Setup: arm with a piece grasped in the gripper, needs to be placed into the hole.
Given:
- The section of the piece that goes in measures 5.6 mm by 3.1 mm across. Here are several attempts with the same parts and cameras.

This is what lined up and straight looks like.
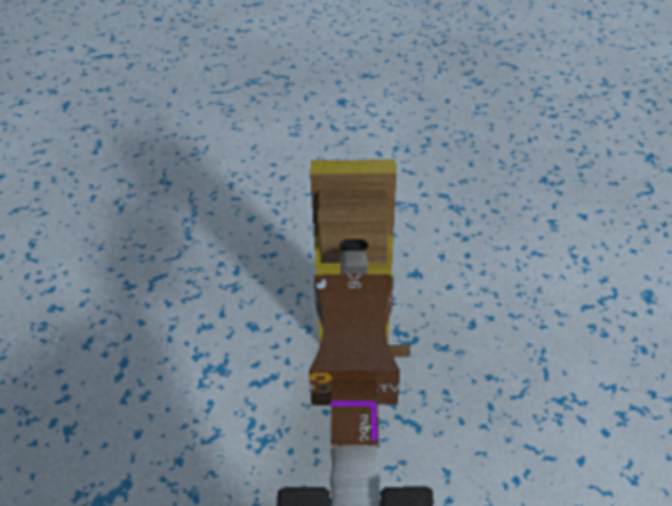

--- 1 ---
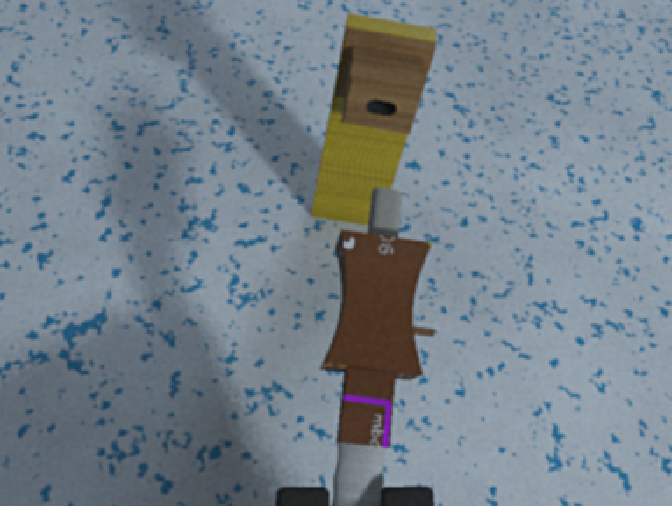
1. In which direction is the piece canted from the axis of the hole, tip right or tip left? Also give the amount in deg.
3° right
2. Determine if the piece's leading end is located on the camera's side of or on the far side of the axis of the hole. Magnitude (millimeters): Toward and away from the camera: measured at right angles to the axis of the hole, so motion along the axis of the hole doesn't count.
0 mm
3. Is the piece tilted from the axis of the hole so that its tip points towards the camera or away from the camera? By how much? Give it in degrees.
21° towards
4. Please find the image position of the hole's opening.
[381, 107]
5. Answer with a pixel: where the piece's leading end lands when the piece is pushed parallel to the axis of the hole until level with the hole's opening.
[390, 107]

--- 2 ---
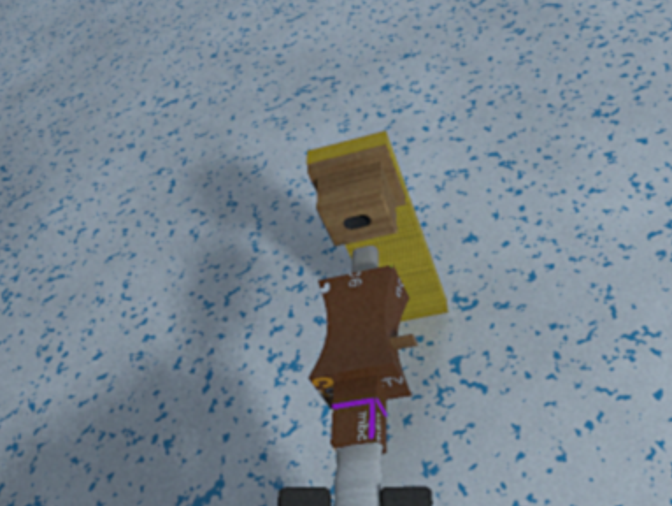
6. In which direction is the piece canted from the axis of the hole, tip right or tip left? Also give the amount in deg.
2° right
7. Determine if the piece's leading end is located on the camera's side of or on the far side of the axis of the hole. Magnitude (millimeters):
0 mm
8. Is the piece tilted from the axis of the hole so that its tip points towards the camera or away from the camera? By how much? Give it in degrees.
1° towards
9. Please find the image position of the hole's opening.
[357, 222]
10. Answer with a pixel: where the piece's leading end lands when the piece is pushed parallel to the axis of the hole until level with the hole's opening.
[364, 223]

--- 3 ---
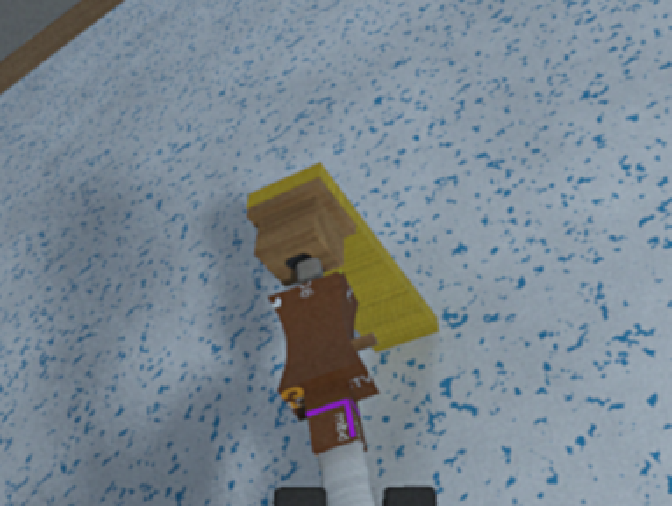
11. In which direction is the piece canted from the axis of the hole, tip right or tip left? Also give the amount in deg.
9° left
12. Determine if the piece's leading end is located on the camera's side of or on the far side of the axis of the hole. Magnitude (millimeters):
0 mm
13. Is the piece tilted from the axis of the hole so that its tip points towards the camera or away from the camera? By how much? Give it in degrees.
3° away
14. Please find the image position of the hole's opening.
[298, 261]
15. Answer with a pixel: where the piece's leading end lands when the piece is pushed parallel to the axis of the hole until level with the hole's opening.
[308, 261]

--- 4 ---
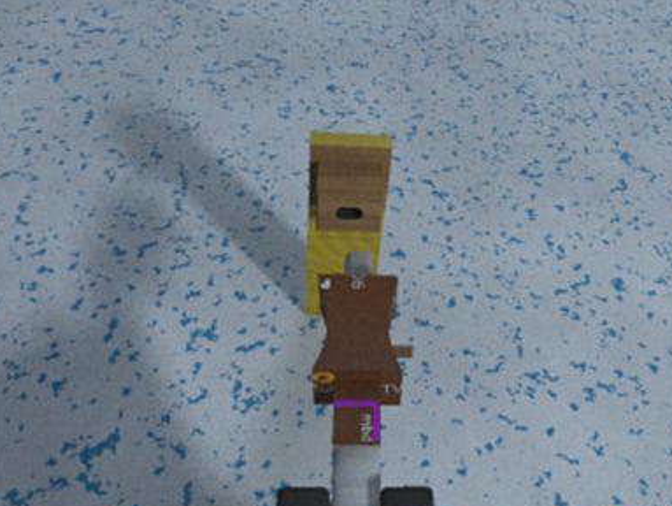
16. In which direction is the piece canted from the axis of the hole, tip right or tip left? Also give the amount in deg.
1° right
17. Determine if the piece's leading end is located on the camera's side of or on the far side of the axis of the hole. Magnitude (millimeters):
0 mm
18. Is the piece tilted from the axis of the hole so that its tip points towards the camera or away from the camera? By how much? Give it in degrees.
0°
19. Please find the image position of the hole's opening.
[349, 213]
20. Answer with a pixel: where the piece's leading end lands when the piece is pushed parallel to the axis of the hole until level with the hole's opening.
[358, 214]
